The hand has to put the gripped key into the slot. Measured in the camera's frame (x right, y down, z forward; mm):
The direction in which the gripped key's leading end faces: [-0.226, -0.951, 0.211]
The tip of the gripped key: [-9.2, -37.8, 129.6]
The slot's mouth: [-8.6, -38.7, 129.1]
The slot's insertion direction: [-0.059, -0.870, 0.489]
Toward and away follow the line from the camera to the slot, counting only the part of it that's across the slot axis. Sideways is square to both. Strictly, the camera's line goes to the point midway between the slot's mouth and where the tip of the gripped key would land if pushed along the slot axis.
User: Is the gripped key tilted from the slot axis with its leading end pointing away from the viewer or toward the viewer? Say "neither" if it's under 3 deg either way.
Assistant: Toward

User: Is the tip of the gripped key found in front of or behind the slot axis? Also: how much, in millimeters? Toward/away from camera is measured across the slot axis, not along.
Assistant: Behind, 0.9 mm

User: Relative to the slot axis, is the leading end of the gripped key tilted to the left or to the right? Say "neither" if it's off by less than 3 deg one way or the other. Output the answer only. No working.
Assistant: Left
